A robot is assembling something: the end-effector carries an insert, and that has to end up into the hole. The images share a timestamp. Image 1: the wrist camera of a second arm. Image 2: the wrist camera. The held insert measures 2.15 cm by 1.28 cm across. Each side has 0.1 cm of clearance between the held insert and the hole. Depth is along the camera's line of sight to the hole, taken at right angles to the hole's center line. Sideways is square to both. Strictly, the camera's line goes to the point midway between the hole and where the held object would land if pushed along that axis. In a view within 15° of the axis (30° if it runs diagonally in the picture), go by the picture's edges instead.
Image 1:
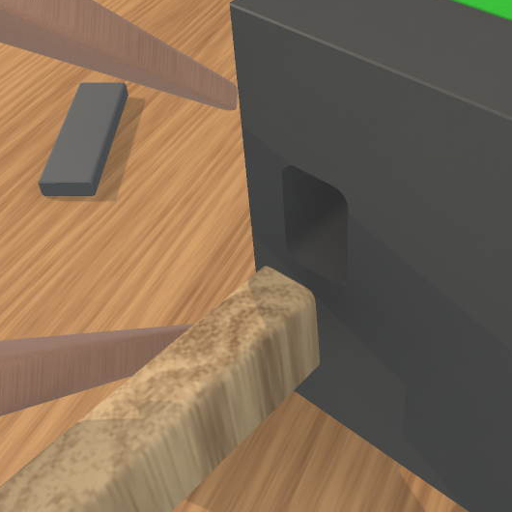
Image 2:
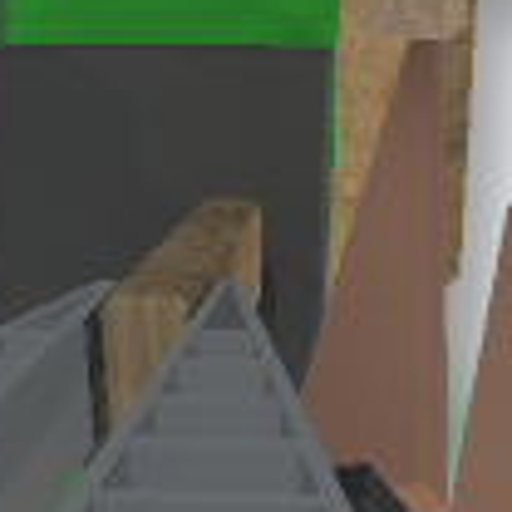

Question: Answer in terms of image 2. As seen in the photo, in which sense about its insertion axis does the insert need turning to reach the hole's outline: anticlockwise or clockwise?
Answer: clockwise
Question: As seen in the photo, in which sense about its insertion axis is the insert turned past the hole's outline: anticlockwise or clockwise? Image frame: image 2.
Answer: anticlockwise
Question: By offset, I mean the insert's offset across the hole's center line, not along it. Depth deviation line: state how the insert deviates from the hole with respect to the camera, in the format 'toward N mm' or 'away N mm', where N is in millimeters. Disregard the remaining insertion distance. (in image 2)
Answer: toward 13.9 mm
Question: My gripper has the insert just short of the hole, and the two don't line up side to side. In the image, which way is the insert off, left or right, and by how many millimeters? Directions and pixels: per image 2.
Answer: Left, 8.7 mm
